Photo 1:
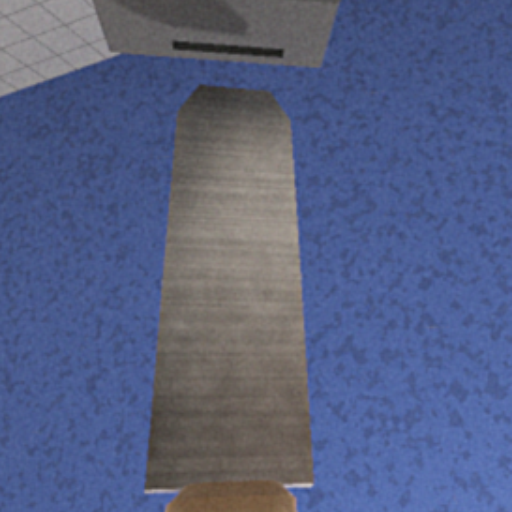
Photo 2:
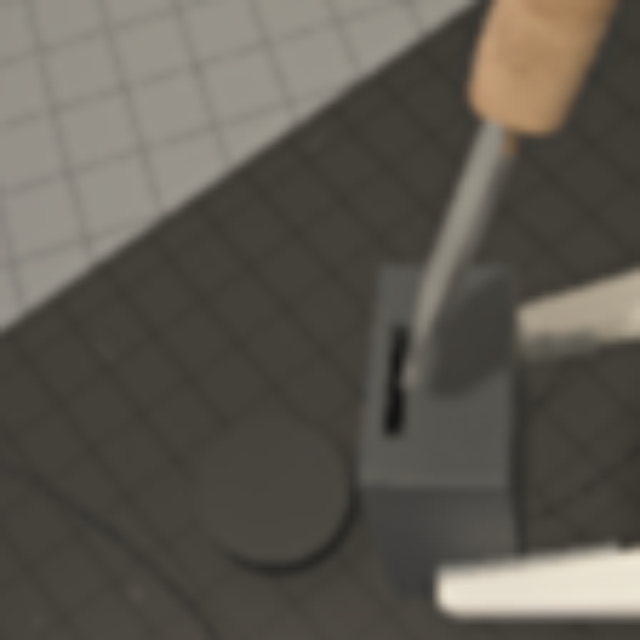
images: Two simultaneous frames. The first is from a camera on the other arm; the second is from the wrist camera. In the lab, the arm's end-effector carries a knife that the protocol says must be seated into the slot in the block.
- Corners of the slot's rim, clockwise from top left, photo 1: (171, 40), (284, 49), (282, 58), (172, 49)
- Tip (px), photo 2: (411, 354)
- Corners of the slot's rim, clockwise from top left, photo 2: (392, 324), (413, 324), (403, 436), (381, 436)
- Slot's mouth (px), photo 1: (228, 49)
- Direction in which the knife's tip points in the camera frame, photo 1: [-0.07, -0.78, 0.62]
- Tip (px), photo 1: (234, 89)
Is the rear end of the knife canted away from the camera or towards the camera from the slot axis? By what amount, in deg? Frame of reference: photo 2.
7° towards
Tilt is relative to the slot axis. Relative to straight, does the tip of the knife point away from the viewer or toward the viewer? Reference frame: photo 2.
away
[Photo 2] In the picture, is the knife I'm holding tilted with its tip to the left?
Yes
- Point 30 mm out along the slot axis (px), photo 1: (219, 183)
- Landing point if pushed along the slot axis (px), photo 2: (418, 388)
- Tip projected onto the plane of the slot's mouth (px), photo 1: (237, 40)
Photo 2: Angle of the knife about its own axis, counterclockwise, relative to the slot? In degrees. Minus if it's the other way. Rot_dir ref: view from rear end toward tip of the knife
-5
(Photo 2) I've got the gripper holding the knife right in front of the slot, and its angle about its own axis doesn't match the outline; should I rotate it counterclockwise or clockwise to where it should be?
Rotate it 5° counterclockwise.
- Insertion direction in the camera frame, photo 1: [0.01, -0.93, 0.36]
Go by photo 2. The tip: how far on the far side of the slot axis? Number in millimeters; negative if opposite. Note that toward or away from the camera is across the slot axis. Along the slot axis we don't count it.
-2.9
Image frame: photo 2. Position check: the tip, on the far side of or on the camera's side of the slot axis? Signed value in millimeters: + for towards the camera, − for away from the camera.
2.9
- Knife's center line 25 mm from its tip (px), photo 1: (233, 191)
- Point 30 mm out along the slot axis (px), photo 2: (375, 281)
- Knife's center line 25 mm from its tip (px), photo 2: (442, 278)
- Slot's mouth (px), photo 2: (397, 379)
